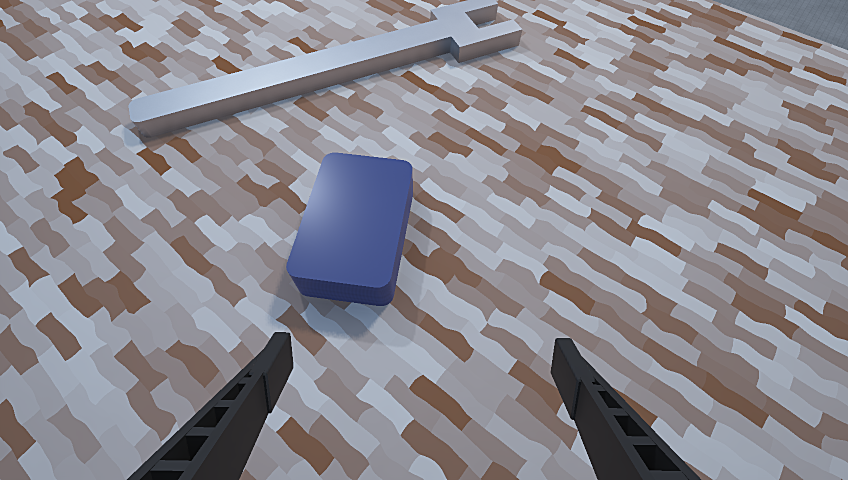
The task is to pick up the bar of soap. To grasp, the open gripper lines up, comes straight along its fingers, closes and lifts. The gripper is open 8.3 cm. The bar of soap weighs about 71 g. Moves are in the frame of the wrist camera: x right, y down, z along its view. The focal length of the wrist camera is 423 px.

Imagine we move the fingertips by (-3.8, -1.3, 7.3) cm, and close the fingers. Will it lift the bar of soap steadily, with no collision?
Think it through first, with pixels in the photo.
Open fingertips: (260, 284) and (429, 288)
Their height above the table: 1.0 cm
Way in: clear.
The fingers overlap it by 1.2 cm from their tips.
Width at the pads: 4.9 cm
Once gripped, the pads press on it about 15° from head-on.
Weight: about 71 g
Center of mass: (356, 225)
The pads can hold that.
Answer: Yes

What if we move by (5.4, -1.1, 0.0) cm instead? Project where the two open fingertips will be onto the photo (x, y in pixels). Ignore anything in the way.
(461, 315) and (721, 321)

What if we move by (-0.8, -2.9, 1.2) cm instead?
(280, 258) and (519, 263)

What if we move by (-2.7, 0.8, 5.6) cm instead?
(270, 336) and (454, 340)
